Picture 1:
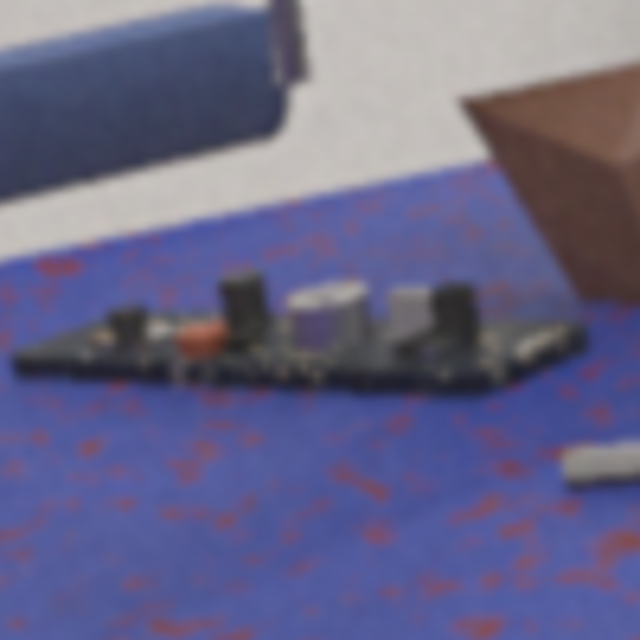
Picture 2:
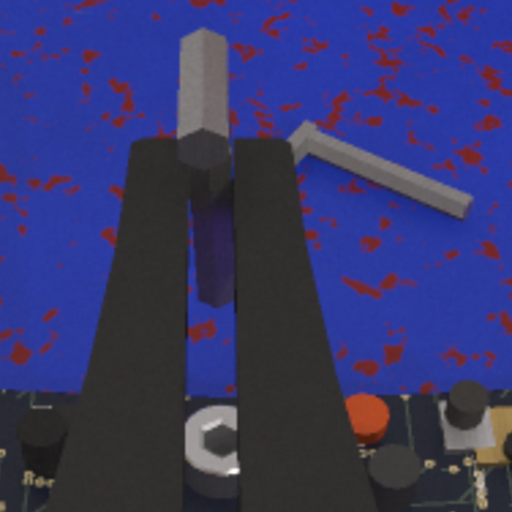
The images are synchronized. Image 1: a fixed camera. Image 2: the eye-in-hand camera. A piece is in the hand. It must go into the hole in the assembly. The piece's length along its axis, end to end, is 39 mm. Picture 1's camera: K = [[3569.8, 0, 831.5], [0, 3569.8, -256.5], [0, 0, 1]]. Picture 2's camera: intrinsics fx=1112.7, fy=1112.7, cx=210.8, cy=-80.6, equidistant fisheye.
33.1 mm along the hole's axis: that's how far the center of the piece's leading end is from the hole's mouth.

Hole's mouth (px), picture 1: (326, 293)
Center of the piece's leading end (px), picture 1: (294, 83)
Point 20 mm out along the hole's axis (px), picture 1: (306, 166)
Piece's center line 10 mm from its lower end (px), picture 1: (286, 19)
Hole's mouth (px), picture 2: (221, 437)
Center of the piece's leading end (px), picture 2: (217, 293)
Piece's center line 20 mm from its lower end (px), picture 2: (210, 179)
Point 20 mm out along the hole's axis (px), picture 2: (222, 358)
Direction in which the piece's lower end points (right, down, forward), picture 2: [0.04, 0.86, 0.51]
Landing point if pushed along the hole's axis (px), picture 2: (216, 434)
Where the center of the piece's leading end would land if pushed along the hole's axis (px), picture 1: (327, 294)
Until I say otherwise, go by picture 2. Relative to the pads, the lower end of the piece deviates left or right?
Right
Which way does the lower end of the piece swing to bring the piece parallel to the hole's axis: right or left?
Left
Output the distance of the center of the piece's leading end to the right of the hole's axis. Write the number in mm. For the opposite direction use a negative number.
-0.8
